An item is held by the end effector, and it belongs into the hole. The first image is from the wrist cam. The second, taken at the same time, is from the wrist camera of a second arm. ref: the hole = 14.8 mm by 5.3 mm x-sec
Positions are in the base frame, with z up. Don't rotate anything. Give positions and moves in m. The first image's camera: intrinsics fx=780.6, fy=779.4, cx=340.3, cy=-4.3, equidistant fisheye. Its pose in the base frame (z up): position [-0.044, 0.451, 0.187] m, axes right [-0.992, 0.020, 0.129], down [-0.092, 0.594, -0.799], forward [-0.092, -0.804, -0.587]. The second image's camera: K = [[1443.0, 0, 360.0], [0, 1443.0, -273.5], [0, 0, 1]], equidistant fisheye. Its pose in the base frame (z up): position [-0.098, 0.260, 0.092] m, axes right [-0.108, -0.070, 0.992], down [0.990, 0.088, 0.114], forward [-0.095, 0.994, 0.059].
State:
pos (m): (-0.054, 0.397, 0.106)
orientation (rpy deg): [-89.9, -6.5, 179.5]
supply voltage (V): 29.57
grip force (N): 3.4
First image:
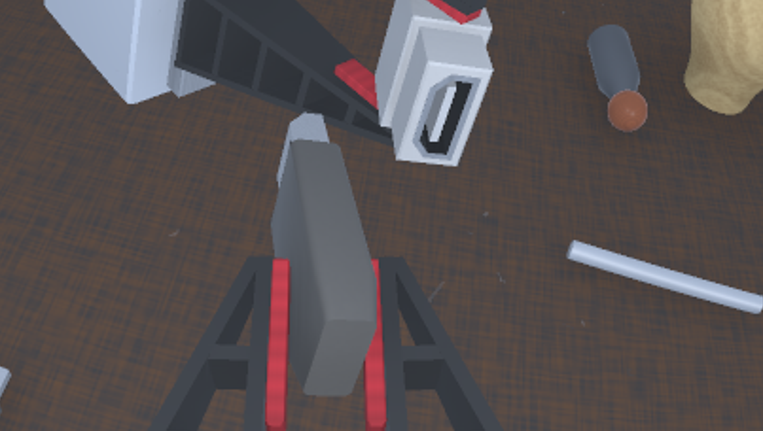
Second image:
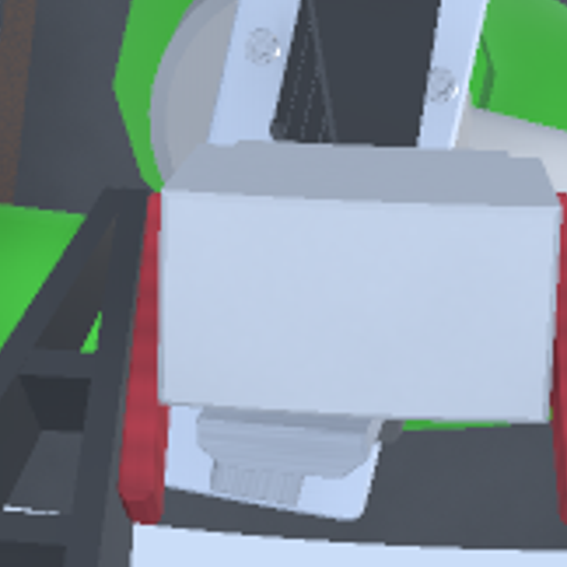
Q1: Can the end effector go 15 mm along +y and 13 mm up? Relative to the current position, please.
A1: (0.000, 0.015, 0.013)
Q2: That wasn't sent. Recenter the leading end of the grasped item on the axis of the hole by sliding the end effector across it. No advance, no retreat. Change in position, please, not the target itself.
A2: (-0.022, -0.001, 0.005)
